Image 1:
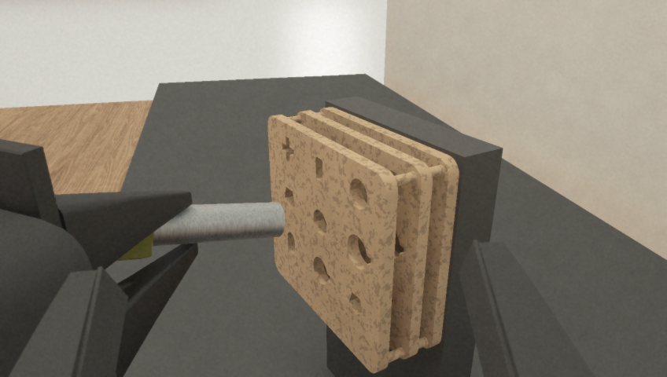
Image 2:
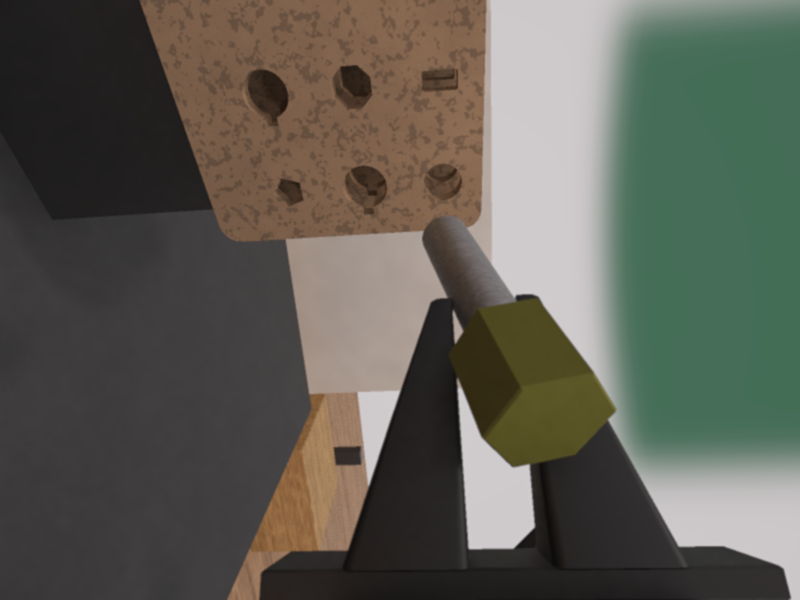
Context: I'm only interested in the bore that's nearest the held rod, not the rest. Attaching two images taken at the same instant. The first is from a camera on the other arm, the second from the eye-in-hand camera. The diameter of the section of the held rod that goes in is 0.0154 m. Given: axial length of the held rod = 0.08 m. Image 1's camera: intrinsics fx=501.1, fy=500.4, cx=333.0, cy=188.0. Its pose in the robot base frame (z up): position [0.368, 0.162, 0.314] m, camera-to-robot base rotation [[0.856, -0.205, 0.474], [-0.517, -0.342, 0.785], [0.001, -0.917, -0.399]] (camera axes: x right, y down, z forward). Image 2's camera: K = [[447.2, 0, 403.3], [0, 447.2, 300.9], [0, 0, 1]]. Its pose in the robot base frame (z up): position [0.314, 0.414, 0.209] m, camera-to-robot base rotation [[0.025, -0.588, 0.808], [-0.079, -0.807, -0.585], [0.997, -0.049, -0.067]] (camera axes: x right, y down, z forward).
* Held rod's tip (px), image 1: x=277, y=219
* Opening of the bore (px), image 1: x=358, y=194
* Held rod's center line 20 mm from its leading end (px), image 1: x=234, y=221
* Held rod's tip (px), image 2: x=444, y=236
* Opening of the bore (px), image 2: x=442, y=182
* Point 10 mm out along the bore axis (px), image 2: x=443, y=191
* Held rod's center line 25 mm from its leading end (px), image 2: x=466, y=275
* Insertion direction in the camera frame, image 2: [0.03, -0.59, 0.81]
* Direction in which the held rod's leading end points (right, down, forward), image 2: [-0.18, -0.57, 0.80]
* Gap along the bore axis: 44.0 mm
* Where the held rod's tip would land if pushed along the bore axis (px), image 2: x=439, y=186
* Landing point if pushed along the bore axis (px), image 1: x=360, y=198
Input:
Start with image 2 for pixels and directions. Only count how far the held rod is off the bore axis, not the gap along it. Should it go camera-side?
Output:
Yes.
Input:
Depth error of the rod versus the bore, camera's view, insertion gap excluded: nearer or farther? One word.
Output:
farther
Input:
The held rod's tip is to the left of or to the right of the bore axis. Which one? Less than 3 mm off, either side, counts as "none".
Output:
none
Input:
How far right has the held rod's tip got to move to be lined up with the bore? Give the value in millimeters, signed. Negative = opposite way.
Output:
1.6
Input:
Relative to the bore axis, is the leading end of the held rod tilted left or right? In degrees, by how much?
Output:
12° left
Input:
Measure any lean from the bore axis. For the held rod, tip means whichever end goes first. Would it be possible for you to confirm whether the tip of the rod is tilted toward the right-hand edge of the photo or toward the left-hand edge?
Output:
It is tilted toward the left-hand edge.
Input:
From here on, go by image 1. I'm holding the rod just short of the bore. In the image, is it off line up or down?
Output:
down
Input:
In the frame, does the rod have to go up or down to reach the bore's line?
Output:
It has to go up in the frame.
